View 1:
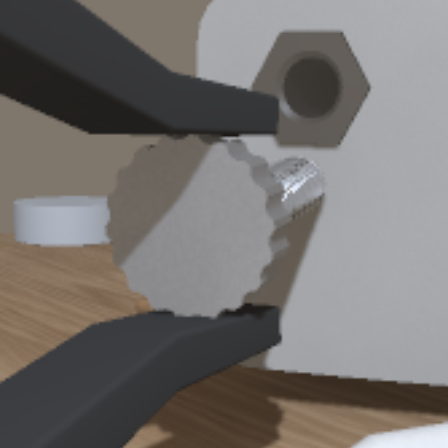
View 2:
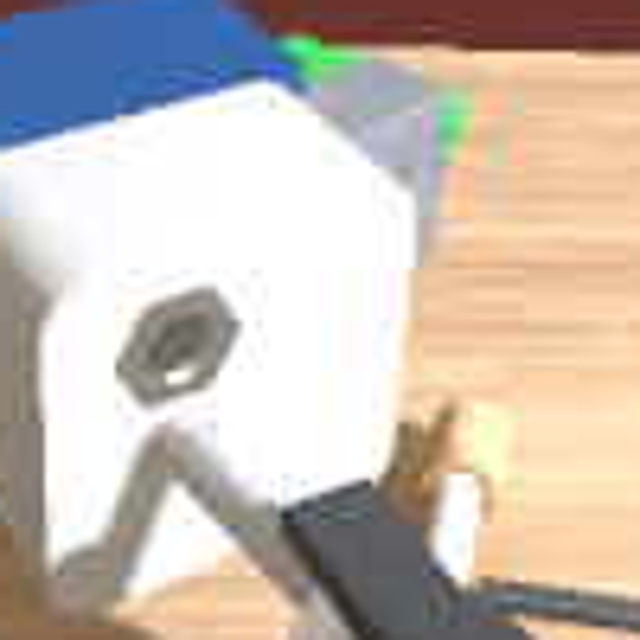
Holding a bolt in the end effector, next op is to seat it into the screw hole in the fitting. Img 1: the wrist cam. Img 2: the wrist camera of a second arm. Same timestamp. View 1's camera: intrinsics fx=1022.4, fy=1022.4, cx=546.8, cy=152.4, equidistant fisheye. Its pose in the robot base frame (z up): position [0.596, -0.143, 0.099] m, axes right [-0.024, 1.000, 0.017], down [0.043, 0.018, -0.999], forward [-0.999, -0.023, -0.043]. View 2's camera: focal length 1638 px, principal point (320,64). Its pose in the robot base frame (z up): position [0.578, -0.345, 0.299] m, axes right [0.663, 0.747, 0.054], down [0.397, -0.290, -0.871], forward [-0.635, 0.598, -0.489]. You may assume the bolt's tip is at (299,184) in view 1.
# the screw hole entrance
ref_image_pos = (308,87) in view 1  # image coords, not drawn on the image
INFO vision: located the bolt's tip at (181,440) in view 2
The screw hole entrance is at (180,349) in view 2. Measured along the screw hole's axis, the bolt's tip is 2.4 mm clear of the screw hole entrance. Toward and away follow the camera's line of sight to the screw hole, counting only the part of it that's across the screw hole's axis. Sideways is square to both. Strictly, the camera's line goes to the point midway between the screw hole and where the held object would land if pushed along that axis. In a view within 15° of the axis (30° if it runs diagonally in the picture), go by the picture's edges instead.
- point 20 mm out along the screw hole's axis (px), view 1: (267,85)
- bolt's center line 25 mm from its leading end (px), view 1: (258,200)
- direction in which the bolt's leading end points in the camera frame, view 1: [0.06, -0.09, 0.99]
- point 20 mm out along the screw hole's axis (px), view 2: (235,412)
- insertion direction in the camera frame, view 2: [-0.54, -0.44, 0.72]
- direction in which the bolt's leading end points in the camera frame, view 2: [-0.63, -0.45, 0.64]
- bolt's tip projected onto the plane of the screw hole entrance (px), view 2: (175,432)
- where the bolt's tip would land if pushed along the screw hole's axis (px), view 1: (303,183)
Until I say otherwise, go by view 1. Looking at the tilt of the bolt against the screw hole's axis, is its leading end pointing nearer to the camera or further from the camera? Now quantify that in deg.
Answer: further, 6 degrees
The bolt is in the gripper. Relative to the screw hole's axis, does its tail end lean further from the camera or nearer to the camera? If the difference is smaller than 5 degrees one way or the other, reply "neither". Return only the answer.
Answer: nearer
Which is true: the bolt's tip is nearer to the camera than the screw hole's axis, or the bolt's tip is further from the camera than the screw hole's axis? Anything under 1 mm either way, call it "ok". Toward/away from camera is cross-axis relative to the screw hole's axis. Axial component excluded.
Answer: further
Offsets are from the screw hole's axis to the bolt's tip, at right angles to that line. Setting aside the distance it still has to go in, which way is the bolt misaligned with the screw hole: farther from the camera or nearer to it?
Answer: Farther
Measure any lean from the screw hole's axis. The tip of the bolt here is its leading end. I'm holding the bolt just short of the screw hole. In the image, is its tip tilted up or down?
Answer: Up
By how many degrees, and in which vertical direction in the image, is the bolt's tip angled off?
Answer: 3° up
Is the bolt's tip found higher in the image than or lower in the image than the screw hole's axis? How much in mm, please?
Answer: lower, 19.9 mm
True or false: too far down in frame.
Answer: True
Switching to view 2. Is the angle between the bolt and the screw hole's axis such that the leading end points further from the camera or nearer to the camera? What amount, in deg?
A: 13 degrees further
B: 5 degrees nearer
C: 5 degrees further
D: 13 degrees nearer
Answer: B
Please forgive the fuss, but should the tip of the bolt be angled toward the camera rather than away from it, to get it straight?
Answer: No
